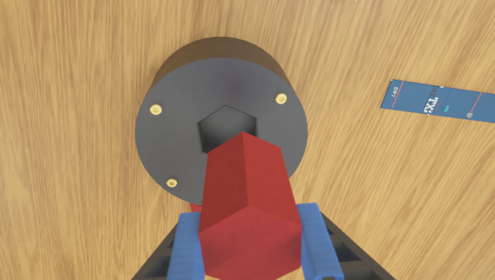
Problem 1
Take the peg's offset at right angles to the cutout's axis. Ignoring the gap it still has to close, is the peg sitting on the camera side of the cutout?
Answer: Yes
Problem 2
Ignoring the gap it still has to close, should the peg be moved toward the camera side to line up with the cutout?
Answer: No
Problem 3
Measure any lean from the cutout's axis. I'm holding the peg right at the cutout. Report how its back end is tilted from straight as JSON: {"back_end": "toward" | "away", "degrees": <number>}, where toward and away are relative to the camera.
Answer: {"back_end": "toward", "degrees": 2.6}
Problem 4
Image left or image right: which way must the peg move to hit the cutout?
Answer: Image left
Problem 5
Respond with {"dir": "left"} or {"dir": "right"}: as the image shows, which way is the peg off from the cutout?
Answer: {"dir": "right"}
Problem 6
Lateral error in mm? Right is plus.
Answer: 6.9 mm
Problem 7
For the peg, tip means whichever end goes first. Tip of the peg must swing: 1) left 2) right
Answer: 1
